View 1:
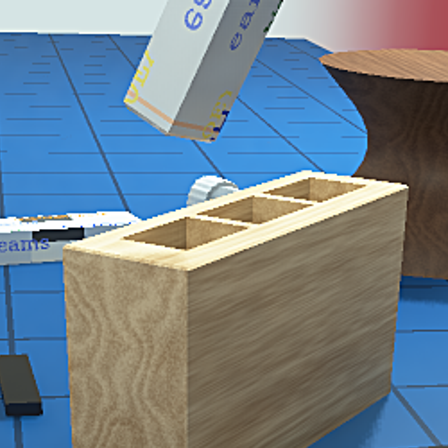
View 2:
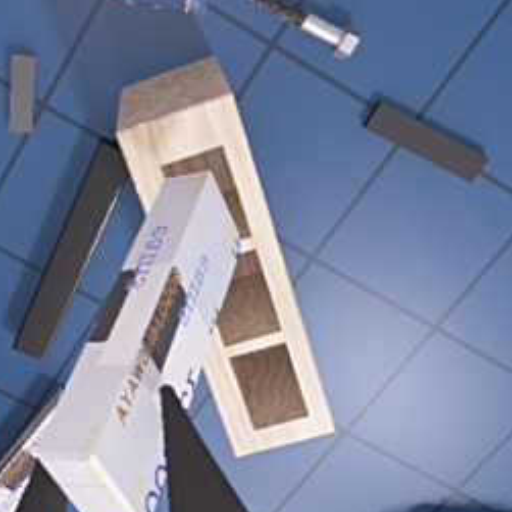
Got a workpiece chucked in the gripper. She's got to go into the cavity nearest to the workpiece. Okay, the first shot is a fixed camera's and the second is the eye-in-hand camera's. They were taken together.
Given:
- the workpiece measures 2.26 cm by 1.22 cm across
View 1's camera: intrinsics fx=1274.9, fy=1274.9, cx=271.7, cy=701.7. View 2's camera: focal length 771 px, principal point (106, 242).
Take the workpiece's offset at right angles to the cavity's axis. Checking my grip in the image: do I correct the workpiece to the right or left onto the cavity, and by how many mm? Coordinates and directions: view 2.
Right, 0.8 mm

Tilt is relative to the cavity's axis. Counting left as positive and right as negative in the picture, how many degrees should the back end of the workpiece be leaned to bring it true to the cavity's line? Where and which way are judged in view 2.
-21°

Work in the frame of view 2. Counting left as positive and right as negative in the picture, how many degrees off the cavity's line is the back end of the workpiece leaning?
21°

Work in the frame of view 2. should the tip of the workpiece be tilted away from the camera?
yes

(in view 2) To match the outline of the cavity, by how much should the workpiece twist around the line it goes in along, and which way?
Clockwise, 2°.

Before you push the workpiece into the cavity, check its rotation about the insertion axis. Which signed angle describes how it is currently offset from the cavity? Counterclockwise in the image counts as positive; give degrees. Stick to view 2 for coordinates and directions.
+2°

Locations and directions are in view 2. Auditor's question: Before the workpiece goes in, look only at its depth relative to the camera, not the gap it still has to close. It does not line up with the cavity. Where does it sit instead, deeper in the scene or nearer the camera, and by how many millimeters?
Nearer the camera, 7.1 mm

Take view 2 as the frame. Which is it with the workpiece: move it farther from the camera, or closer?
Move it farther from the camera, 7.1 mm.

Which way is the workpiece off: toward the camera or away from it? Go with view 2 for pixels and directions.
Toward the camera, 7.1 mm.
